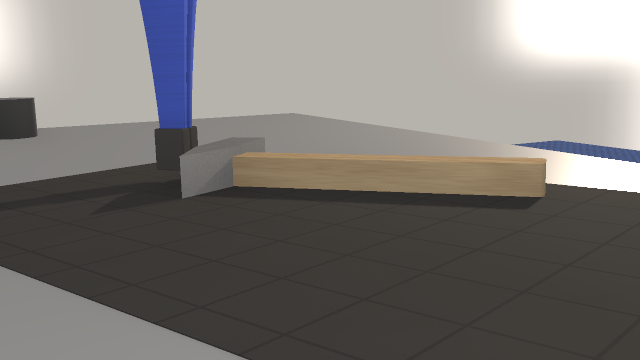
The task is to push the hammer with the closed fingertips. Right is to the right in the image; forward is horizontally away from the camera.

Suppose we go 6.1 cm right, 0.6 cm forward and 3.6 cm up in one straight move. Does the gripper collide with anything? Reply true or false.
true
